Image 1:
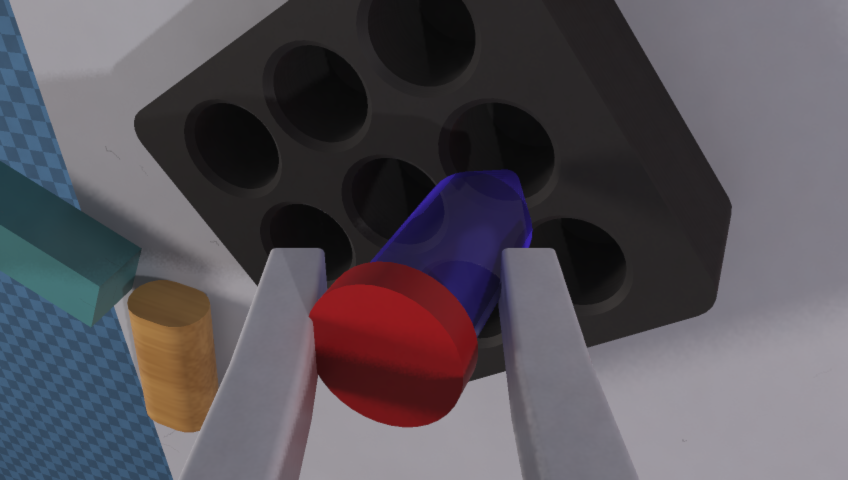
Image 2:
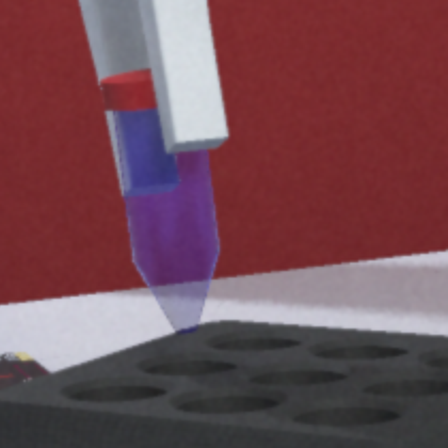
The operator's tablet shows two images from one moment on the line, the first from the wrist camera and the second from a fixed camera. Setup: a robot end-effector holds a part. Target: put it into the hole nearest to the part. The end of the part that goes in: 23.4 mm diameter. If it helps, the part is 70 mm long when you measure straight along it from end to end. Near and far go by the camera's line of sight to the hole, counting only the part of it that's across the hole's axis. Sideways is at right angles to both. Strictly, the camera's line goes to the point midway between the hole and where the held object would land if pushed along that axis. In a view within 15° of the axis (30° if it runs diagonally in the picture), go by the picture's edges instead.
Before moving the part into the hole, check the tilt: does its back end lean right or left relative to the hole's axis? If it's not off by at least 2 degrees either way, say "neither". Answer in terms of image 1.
left
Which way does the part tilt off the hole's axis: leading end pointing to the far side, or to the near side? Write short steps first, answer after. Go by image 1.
Leading end at (507, 181)
50 mm back along its center line: (426, 295)
If it were straight, that would be at (428, 315)
The difference has a component of 15.2 px to the near side
At about 3.93 px/mm, that's 15.2 / 3.93 = 3.9 mm
Its back end leans asin(3.9 / 50) = 4° that way, so its leading end points to the far side
So: far side
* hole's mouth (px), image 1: (498, 157)
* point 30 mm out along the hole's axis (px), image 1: (455, 224)
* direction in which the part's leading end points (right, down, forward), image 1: [0.37, -0.47, 0.80]
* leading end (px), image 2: (186, 330)
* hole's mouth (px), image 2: (190, 363)
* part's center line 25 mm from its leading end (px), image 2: (174, 240)
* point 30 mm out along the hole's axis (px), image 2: (185, 253)
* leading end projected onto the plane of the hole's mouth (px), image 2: (187, 360)
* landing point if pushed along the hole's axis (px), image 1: (517, 164)
